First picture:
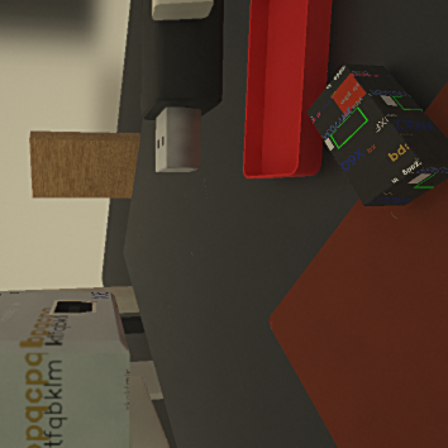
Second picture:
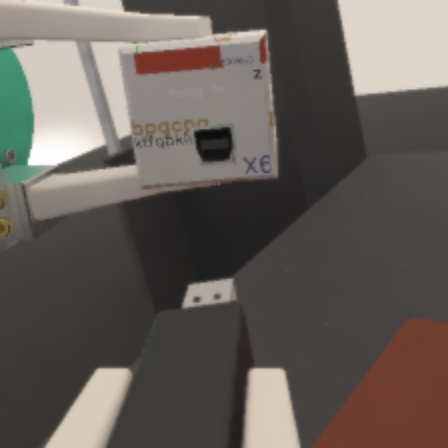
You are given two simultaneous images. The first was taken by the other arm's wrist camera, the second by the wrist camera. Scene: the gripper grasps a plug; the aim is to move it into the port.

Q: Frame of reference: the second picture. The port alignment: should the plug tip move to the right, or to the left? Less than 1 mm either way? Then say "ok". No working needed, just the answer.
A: left
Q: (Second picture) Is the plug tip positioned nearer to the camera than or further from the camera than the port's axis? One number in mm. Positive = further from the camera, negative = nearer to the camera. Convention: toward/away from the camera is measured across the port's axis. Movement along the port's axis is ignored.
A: 20
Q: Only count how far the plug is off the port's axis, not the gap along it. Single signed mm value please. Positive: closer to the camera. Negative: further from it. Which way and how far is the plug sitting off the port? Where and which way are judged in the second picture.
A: -20
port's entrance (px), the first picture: (74, 307)
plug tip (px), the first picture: (177, 170)
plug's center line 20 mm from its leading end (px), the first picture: (178, 72)
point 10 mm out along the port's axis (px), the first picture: (74, 259)
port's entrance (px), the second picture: (214, 145)
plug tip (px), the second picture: (214, 298)
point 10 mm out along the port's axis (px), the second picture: (208, 157)
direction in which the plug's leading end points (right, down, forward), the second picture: [0.00, -0.23, 0.97]
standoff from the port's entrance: 29 mm
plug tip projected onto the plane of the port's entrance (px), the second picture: (228, 232)
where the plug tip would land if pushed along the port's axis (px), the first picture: (176, 305)
